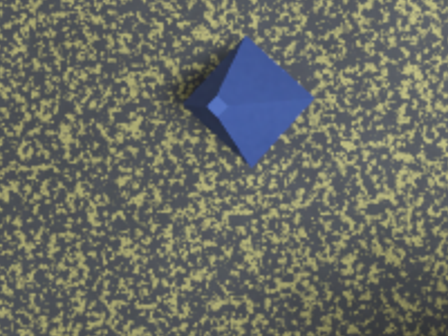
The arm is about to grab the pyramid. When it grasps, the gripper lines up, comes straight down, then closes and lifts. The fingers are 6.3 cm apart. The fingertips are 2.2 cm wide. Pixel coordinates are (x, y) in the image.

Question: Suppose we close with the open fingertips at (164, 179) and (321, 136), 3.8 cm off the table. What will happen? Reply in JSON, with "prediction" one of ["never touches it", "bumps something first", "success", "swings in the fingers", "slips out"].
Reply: {"prediction": "slips out"}
